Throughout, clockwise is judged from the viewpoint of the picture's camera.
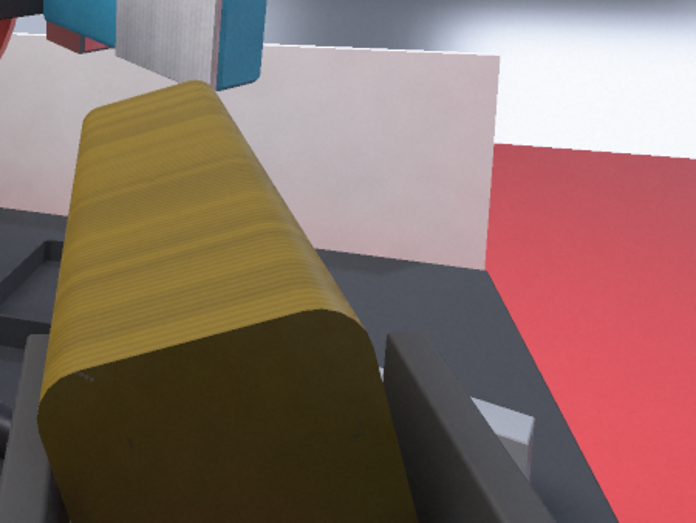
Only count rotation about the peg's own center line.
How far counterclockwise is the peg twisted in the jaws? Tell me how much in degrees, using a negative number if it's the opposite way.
+16
